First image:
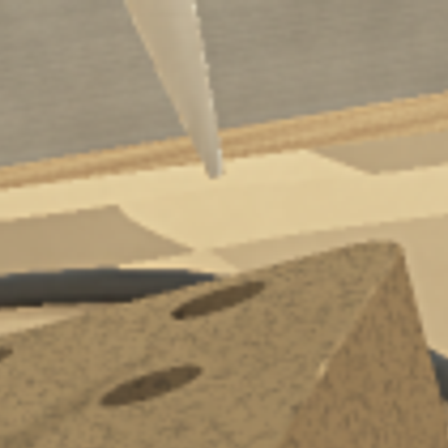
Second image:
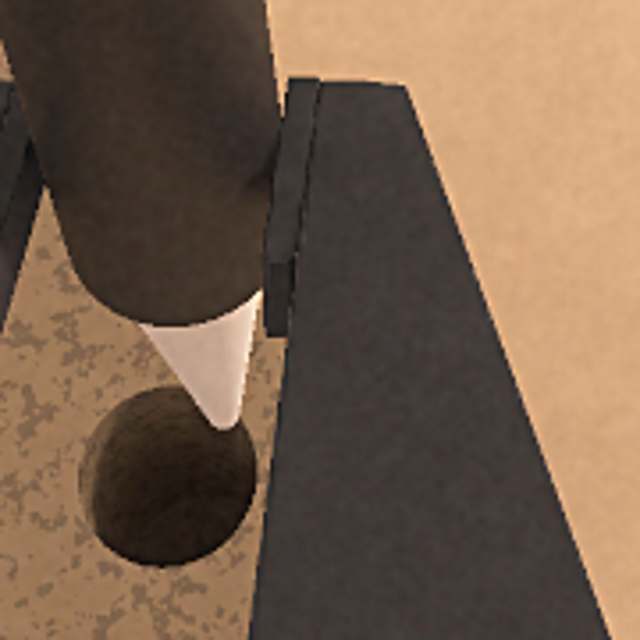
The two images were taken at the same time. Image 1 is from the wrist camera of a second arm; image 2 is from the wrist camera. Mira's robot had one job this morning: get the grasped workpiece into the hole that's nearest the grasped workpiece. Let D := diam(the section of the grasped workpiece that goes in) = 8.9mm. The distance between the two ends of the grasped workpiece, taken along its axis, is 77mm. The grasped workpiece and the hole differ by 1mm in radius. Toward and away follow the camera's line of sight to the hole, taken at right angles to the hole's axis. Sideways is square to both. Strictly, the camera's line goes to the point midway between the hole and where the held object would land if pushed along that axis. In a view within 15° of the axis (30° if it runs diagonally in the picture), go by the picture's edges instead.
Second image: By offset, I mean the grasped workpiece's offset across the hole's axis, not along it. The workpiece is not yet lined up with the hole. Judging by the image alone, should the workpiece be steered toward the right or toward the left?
Toward the left
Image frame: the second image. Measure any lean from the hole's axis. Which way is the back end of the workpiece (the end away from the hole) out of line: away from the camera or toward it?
Away from the camera
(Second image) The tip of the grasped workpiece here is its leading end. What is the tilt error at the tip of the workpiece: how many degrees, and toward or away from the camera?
4° toward the camera
